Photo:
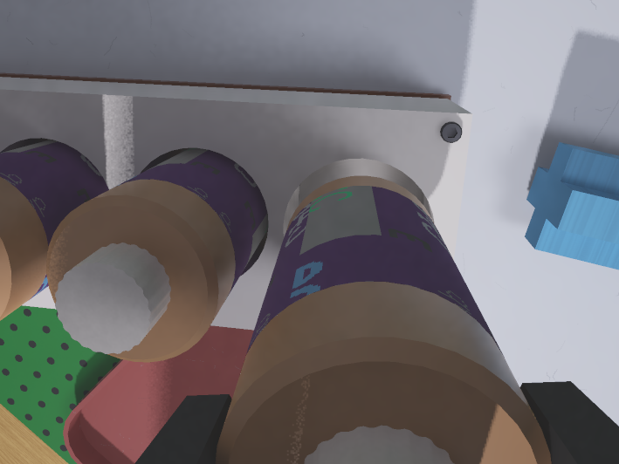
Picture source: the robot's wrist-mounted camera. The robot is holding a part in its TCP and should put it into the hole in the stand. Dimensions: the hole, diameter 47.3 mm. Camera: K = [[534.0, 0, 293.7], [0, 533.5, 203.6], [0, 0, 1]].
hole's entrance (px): (357, 232)
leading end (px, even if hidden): (359, 247)
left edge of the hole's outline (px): (283, 226)
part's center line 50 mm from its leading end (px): (367, 337)
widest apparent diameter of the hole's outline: 152 px
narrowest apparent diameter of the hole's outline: 142 px
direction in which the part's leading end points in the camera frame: [0.09, -0.27, 0.96]

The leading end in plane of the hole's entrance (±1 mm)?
no
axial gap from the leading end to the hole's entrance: 16.1 mm
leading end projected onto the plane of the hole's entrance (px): (361, 229)

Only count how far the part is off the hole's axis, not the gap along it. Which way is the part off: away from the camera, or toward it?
toward

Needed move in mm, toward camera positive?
-1.1 mm

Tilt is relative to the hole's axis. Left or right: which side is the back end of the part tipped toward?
Right

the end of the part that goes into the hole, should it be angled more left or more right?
right
